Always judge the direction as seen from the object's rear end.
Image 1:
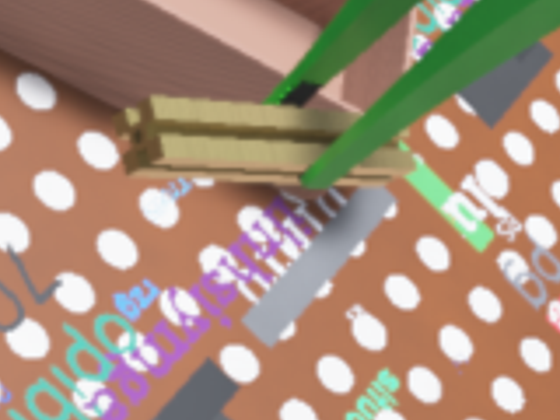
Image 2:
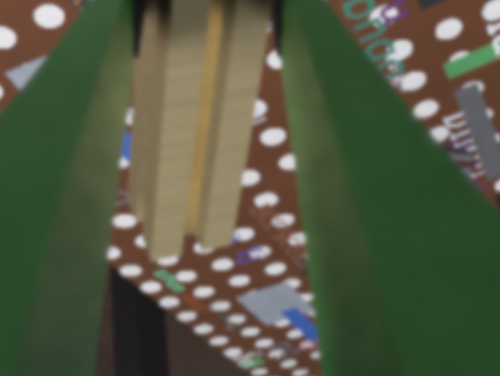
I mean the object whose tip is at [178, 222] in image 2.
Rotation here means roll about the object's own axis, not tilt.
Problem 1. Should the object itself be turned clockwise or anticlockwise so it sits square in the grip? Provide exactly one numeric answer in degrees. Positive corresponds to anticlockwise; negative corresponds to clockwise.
-20

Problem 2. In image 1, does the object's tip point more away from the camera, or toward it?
toward

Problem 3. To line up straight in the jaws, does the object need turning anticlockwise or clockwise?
clockwise
